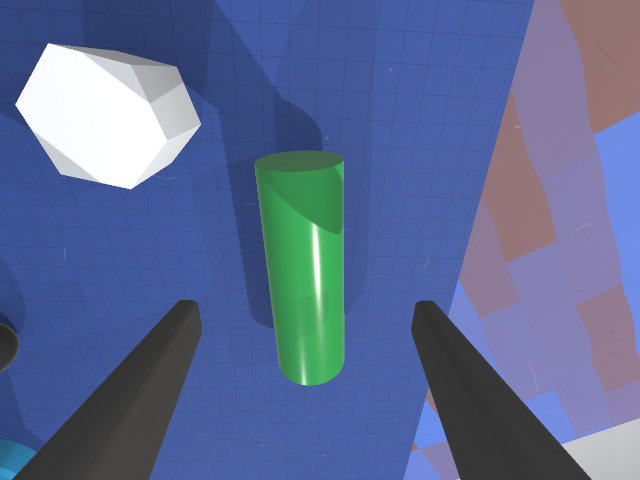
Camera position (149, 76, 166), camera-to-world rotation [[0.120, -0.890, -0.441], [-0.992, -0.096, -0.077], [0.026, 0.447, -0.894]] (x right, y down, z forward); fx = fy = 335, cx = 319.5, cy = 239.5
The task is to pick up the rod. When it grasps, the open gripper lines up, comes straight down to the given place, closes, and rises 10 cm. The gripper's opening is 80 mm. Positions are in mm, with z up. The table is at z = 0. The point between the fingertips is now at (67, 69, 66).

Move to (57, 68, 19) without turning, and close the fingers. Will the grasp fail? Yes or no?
No

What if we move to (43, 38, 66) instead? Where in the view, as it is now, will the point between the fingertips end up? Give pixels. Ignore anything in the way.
(374, 368)

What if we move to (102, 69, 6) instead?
(316, 179)

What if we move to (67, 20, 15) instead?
(401, 260)

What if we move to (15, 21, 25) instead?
(382, 348)
